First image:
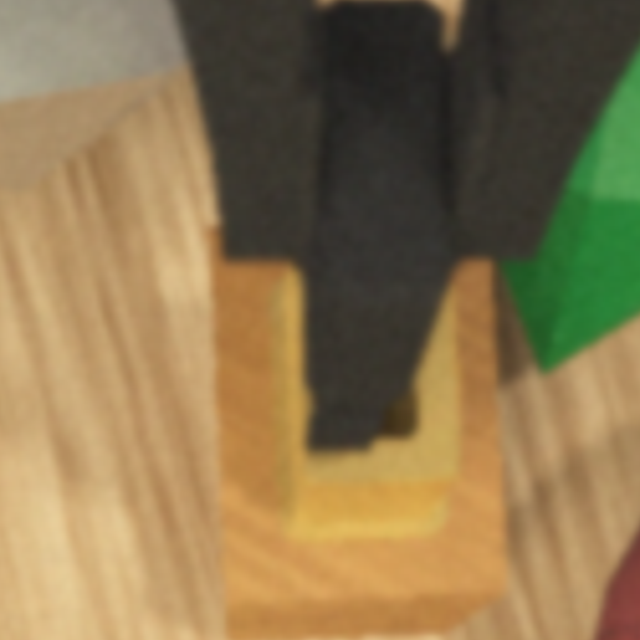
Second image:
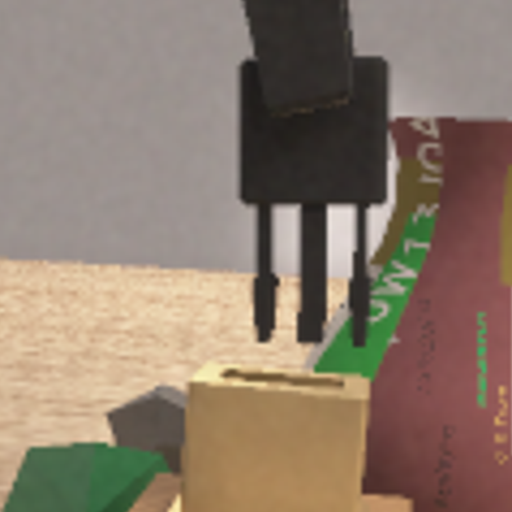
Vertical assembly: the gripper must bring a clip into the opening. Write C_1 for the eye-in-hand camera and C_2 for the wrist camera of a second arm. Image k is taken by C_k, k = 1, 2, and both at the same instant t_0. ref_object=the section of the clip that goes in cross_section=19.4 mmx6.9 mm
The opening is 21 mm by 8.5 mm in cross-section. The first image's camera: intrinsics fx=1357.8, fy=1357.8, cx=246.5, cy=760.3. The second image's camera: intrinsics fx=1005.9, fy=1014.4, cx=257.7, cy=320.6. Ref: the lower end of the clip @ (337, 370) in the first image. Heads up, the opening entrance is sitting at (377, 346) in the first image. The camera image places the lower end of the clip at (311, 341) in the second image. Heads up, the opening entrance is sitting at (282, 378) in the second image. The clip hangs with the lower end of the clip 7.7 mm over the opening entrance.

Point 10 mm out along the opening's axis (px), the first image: (388, 314)
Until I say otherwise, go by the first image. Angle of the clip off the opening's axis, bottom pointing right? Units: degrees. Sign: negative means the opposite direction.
1
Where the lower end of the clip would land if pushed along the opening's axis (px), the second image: (308, 388)
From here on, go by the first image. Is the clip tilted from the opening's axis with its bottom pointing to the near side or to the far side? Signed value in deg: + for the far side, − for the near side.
-4
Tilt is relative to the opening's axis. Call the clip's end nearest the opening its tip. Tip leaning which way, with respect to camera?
Toward the camera.
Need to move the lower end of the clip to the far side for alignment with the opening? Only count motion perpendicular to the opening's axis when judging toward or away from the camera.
Yes
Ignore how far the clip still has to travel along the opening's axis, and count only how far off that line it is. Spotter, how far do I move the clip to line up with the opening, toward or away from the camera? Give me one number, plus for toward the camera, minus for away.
-6.3 mm
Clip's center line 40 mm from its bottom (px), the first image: (378, 171)
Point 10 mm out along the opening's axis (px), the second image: (286, 320)
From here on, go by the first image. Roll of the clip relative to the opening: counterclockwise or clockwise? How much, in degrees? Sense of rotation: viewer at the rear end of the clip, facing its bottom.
Clockwise, 2°
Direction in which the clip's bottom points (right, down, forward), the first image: [-0.01, 0.09, 1.00]
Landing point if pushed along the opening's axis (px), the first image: (332, 392)
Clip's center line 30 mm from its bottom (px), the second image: (313, 153)
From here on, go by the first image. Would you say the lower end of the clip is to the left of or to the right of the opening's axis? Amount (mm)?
Left, 3.4 mm
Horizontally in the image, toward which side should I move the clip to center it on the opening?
The right.
